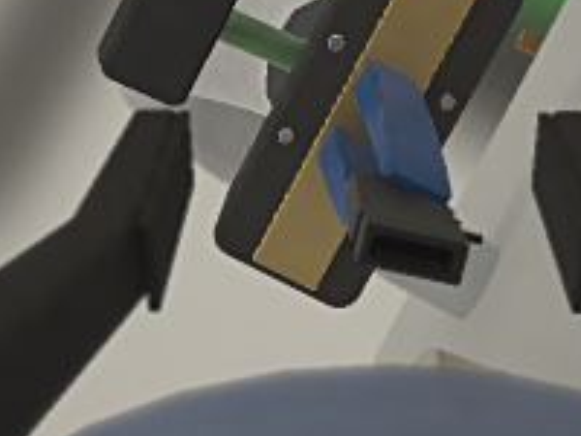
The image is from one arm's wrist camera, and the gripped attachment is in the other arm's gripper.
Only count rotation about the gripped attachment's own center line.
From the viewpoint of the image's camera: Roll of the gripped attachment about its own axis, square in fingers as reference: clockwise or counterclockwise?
counterclockwise
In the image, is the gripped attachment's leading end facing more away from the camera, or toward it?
toward
